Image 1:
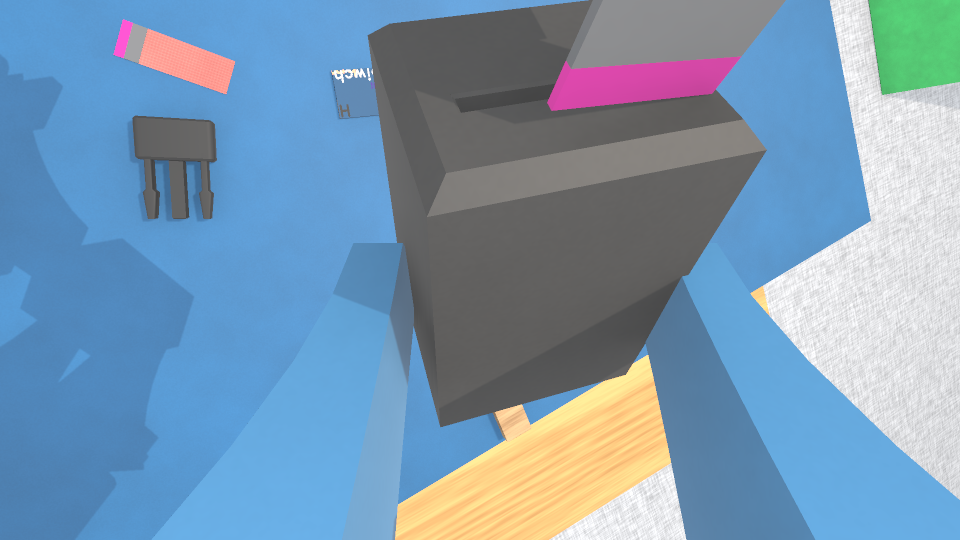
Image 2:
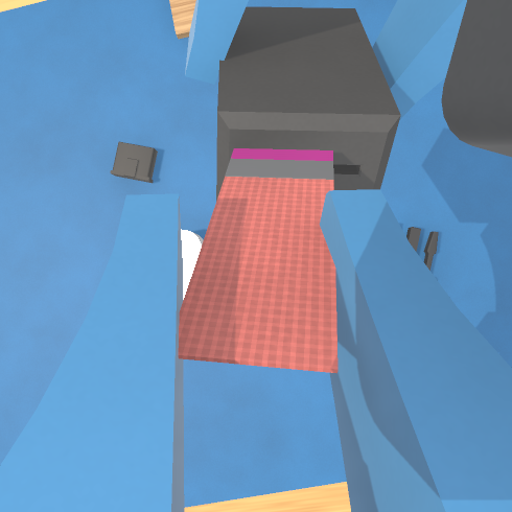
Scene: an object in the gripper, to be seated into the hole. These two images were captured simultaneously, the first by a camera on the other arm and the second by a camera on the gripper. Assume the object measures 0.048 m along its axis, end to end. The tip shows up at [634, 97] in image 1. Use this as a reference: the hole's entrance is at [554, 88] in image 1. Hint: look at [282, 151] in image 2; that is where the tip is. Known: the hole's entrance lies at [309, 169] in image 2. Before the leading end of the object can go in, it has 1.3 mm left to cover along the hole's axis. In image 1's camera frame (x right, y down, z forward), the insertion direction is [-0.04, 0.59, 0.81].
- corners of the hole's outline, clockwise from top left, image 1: [454, 95], [638, 68], [649, 81], [461, 110]
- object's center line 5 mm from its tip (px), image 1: [666, 47]
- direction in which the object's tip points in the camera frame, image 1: [-0.23, 0.48, 0.85]
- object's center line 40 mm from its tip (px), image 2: [257, 309]
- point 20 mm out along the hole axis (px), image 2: [322, 250]
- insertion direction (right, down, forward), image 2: [0.03, -0.68, 0.73]
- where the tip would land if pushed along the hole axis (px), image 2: [282, 147]
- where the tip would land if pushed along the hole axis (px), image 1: [630, 111]
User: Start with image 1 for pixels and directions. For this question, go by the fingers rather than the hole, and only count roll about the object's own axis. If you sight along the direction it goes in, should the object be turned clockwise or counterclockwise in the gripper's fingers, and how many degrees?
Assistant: Clockwise, 3 degrees
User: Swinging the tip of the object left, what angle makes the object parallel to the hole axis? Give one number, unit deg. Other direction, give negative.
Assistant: -12
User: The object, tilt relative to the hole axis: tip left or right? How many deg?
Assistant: left, 12 degrees
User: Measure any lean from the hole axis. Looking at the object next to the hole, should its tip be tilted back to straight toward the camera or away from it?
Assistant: Its tip should be tilted back toward the camera.
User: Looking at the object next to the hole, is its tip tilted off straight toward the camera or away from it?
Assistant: Its tip is tilted off away from the camera.
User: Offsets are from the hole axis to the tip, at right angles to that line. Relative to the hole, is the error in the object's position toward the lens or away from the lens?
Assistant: Toward the lens
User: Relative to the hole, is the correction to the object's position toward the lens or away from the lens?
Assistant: Away from the lens
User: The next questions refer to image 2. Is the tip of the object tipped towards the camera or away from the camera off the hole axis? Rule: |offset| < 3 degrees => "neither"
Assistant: away
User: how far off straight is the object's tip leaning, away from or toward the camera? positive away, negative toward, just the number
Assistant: +11°
